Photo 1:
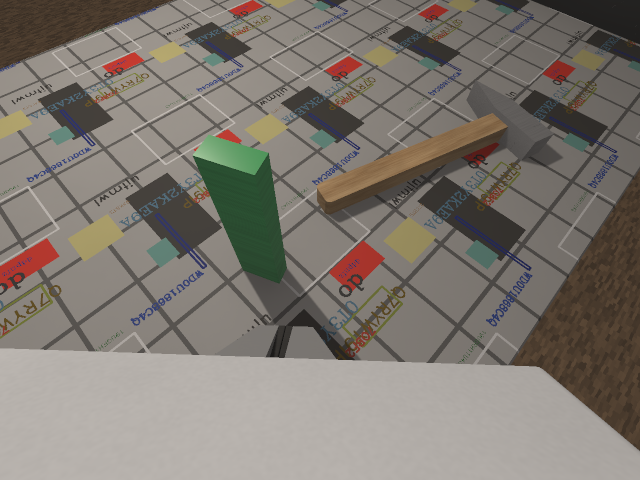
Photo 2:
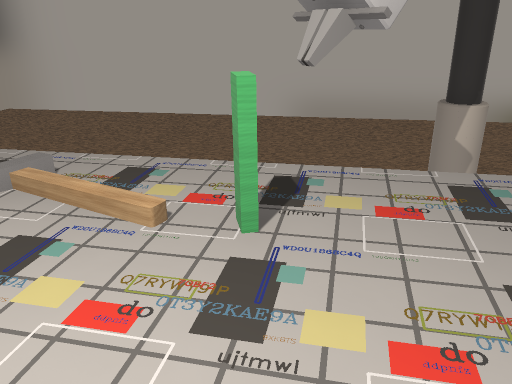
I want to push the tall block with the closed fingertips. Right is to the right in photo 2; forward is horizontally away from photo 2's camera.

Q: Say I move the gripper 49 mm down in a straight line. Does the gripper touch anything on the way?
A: No.
